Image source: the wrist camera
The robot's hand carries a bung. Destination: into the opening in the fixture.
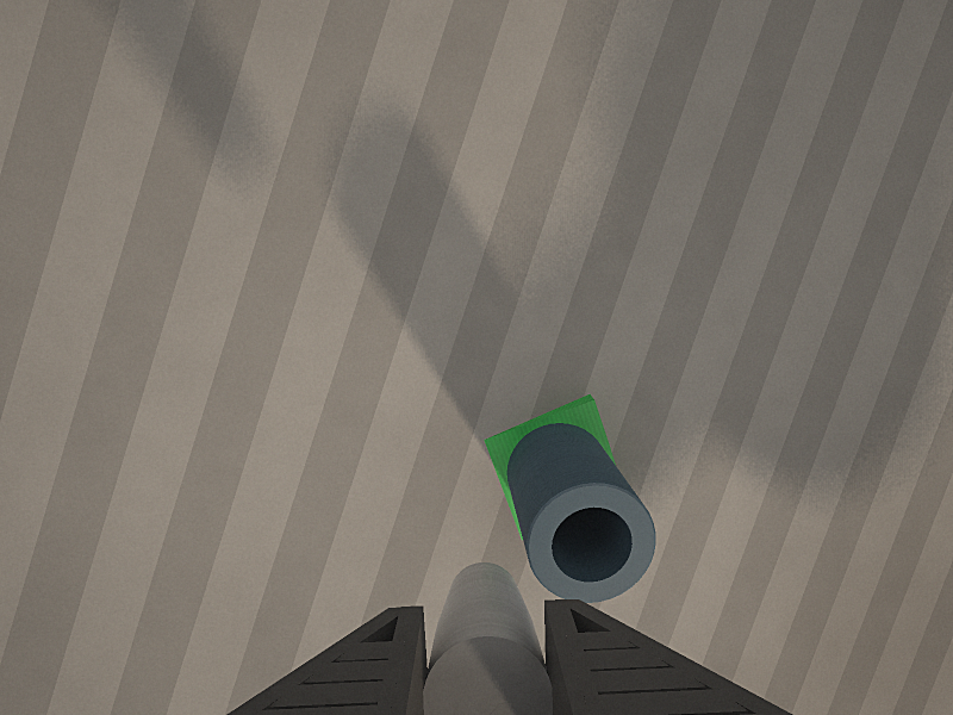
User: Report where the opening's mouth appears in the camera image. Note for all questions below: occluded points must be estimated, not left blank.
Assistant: (592, 545)
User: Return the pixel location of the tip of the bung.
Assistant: (484, 597)
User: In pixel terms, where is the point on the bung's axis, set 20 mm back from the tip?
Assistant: (485, 647)
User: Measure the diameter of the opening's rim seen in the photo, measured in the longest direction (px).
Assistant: 81
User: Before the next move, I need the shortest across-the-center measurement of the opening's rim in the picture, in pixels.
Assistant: 73
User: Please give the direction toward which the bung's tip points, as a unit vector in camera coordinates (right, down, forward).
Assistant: [0.00, 0.00, 1.00]
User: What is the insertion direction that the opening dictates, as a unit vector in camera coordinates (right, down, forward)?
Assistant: [-0.06, -0.21, 0.98]
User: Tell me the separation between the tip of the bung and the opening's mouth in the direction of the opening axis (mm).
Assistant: 8.8
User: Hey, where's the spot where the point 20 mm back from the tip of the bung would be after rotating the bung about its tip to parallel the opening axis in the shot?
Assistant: (492, 673)
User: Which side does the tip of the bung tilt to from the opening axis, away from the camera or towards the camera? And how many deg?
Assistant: 12.3° away
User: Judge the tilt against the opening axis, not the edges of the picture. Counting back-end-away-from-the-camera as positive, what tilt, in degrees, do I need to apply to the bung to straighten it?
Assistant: 12.3 degrees
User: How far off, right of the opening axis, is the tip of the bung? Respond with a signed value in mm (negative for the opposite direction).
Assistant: -22.3
